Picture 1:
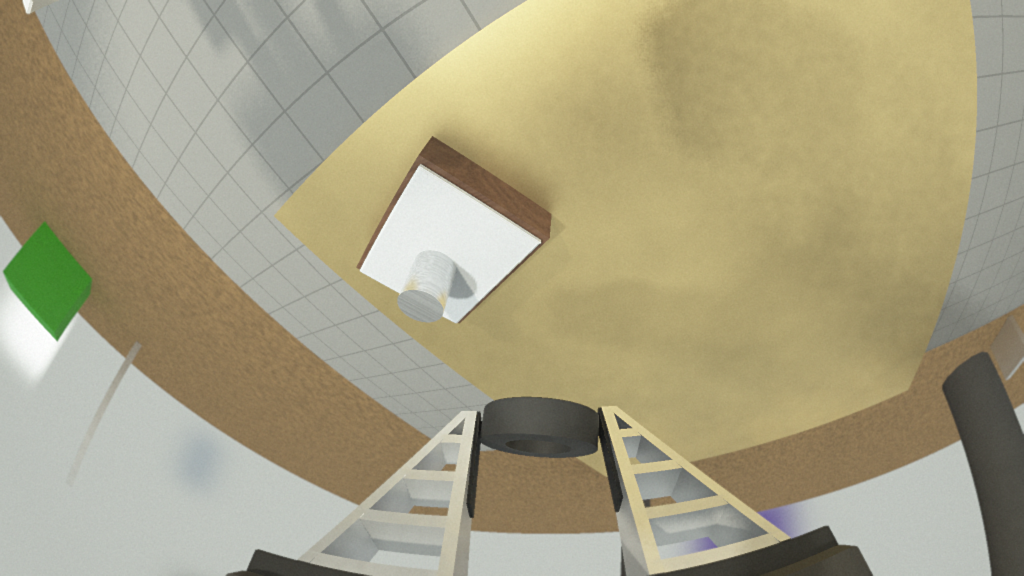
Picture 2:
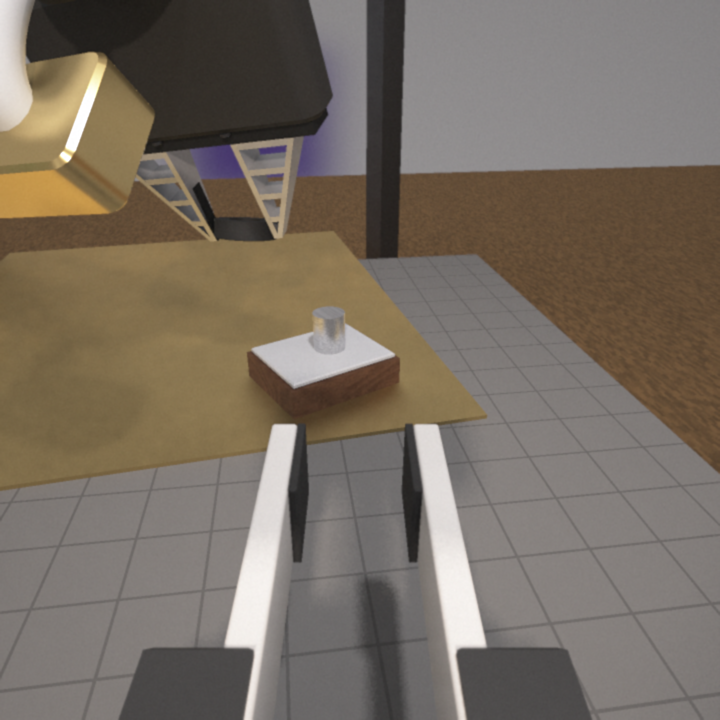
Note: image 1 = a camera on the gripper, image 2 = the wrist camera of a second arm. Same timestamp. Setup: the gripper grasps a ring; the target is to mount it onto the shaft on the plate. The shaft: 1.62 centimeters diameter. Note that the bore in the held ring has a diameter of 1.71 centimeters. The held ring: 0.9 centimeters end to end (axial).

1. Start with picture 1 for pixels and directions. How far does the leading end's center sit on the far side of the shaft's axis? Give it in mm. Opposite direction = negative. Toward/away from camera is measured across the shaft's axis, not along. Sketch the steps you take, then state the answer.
Picture 1: leading end at (541, 414), shaft at (420, 306)
Picture 2: leading end at (246, 237), shaft at (328, 312)
Let g be the gap along the axis, d the offset away from picture 1's camera, and s the offset to the right in picture 1
s ≈ 41.5 mm
In picture 1 it looks 16.2 mm out along the axis: 0.79 g + 0.6 d - 0.12 s = 16.2
In picture 2 it looks -39.5 mm across the axis (right is positive): 0.59 d - 0.81 s = -39.5
Solving: g = 34.4 mm, d = -10.0 mm
So: -10.0
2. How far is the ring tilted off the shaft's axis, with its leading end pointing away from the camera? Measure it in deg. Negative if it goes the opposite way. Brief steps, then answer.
If it were straight, the ring would be seen about 64° from end-on
It's seen about 74° from end-on
Its tail end leans 74 - 64 = 10° further from the camera, so its leading end points nearer to the camera
So: -10
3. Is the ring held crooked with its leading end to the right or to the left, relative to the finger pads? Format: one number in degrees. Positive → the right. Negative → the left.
7
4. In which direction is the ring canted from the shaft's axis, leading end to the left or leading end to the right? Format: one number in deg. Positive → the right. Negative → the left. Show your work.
Leading end at (541, 414)
10 mm back along its center line: (538, 451)
If it were straight, that would be at (538, 449)
The difference has a component of 1.6 px to the right
At about 3.88 px/mm, that's 1.6 / 3.88 = 0.4 mm
Its tail end leans asin(0.4 / 10) = 2° that way, so its leading end points to the left
So: -2
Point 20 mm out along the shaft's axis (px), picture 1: (402, 356)
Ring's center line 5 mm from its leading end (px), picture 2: (246, 227)
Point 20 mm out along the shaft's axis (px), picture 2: (327, 274)
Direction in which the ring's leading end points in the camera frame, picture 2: [-0.05, 0.95, 0.30]
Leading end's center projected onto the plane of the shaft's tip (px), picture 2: (252, 302)
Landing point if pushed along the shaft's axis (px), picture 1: (549, 316)
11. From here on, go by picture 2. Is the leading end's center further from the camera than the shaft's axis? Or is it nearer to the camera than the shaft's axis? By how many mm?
Further, 19.0 mm
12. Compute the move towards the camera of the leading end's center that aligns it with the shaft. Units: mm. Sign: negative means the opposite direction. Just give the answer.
19.0
